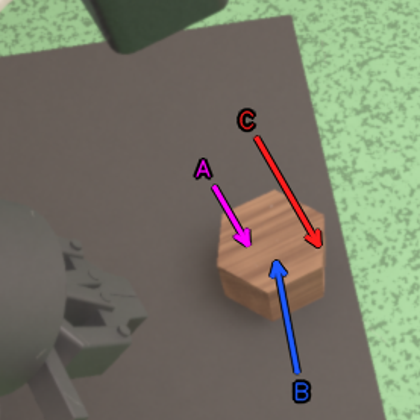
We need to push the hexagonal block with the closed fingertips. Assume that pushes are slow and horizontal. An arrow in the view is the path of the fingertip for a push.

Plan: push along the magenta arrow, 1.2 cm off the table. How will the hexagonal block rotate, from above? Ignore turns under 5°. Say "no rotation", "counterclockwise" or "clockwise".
counterclockwise
